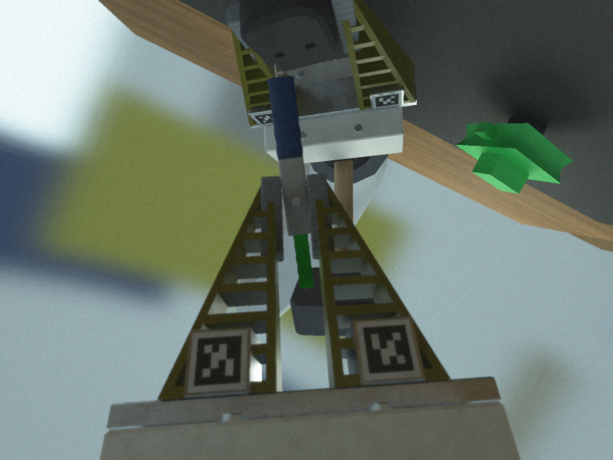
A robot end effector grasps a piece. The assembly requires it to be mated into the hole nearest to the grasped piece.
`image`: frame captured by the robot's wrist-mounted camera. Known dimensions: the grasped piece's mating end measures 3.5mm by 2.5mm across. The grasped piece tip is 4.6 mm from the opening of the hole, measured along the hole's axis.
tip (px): (278, 62)
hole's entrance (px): (279, 55)
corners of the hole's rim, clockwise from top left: (273, 54), (282, 51), (285, 55), (276, 58)
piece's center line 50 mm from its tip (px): (294, 191)
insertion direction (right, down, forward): [-0.06, -1.00, 0.04]
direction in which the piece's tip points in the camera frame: [-0.12, -0.99, -0.10]
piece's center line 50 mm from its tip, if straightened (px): (285, 190)
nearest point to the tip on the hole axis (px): (280, 66)
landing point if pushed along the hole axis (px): (277, 50)
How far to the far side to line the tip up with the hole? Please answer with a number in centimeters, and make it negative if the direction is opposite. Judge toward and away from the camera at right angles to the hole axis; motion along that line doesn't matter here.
0.3
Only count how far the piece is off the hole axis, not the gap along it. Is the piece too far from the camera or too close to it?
Too close to the camera, by 3 mm.
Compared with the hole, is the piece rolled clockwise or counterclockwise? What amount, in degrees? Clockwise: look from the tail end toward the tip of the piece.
Hard to tell from this view: somewhere between 64.0° clockwise and 17.0° clockwise. I'd look again from closer, or from another side.
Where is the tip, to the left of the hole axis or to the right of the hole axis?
left
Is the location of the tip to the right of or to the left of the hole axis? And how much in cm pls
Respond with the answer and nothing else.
left, 0.1 cm
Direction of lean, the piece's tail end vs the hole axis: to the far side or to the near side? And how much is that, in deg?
far side, 7.8°
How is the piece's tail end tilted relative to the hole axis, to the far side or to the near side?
far side
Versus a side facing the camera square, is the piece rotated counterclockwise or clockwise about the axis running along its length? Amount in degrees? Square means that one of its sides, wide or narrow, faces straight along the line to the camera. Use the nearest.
Unclear from this view: probably between 26.0° clockwise and 21.0° counterclockwise. A closer look or another angle would help.
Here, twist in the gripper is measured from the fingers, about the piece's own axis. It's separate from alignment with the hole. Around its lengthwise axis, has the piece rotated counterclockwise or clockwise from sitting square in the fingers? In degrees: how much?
Hard to tell from this view: probably between 7.0° clockwise and 40.0° counterclockwise. I'd look again from closer, or from another side.
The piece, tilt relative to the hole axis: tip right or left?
left
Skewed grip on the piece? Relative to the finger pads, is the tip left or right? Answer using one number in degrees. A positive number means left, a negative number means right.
4.0
